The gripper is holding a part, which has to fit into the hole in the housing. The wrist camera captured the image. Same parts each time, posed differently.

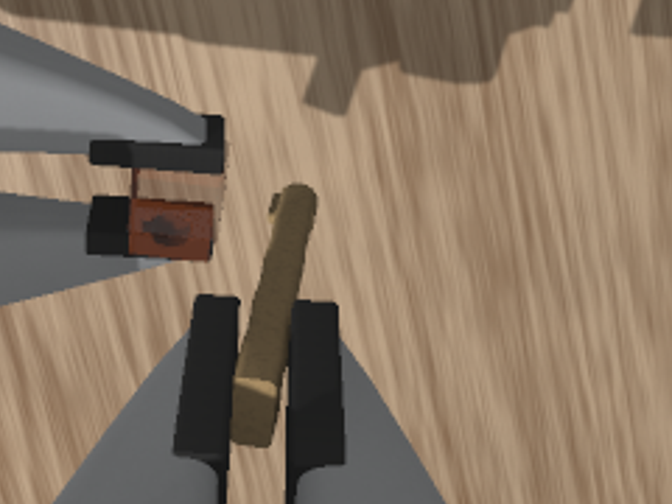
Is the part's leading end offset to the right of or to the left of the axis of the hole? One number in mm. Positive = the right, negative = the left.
+24
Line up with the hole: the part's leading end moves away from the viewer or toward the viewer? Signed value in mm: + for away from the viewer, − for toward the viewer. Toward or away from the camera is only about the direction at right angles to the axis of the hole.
+11
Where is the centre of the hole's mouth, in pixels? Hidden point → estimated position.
(170, 231)

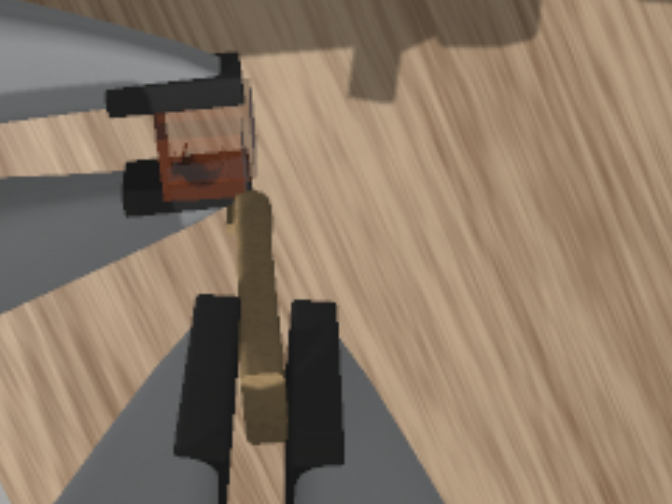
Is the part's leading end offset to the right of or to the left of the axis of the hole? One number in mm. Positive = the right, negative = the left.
+10
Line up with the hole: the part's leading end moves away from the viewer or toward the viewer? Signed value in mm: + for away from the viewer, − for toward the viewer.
-6
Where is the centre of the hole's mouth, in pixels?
(201, 168)

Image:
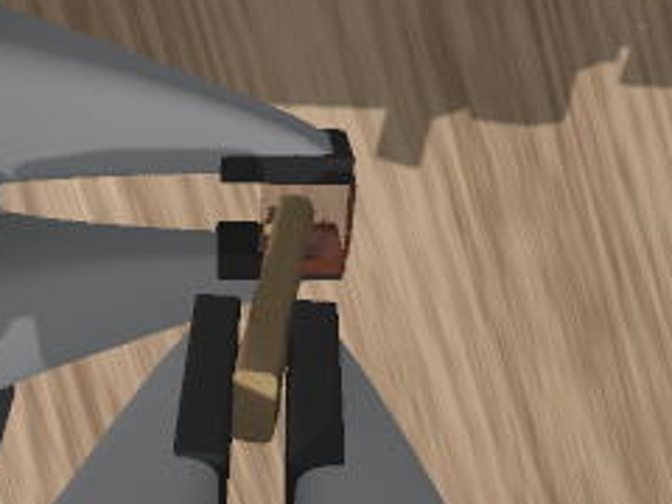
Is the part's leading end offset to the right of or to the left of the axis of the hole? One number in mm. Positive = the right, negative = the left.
-2
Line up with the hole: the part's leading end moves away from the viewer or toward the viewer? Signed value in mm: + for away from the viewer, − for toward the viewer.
+8
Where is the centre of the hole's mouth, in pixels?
(307, 243)

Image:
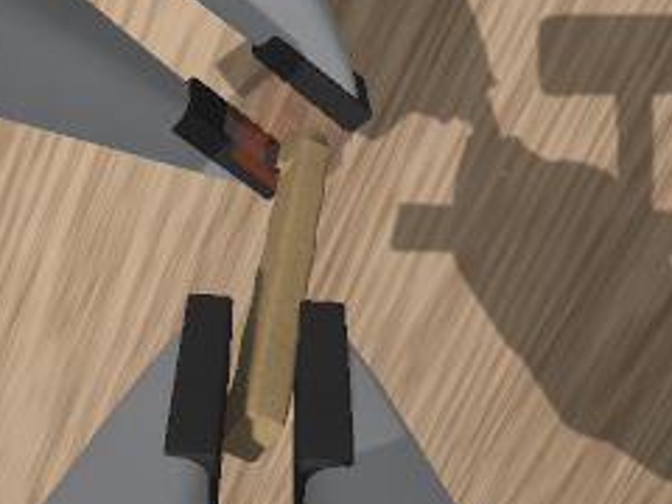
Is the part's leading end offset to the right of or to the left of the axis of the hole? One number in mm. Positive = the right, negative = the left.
+4
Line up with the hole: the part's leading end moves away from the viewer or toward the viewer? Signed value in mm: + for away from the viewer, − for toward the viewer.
+4
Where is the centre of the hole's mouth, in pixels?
(287, 160)

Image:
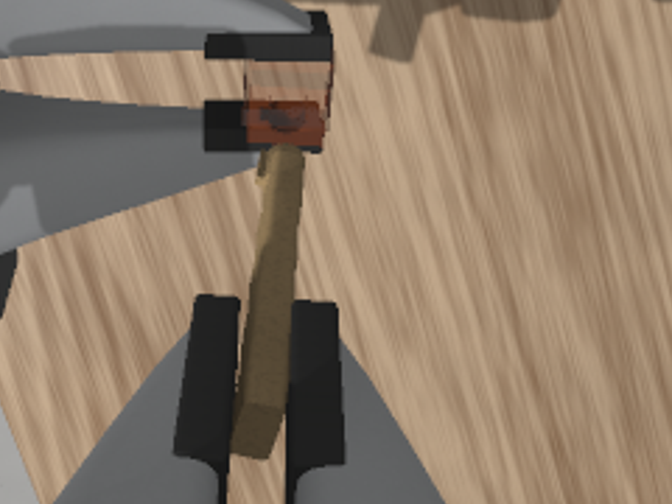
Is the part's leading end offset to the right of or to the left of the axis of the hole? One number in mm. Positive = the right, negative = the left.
0
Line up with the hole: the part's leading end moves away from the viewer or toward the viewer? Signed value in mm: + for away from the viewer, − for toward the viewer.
+2
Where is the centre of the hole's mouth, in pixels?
(287, 116)
